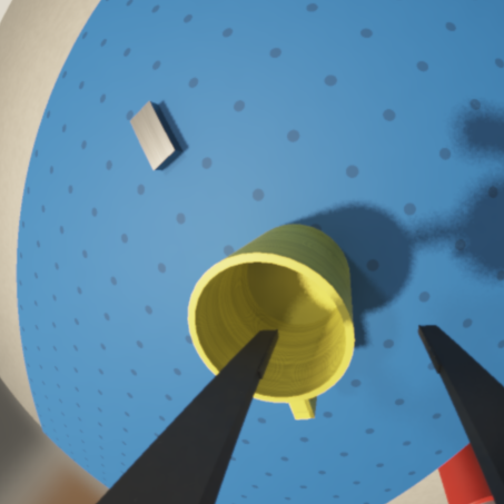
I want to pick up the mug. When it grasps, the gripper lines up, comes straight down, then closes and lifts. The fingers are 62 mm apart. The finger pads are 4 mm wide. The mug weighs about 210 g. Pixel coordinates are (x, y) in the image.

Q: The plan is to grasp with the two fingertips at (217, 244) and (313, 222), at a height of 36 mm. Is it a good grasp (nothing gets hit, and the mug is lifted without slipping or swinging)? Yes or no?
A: No
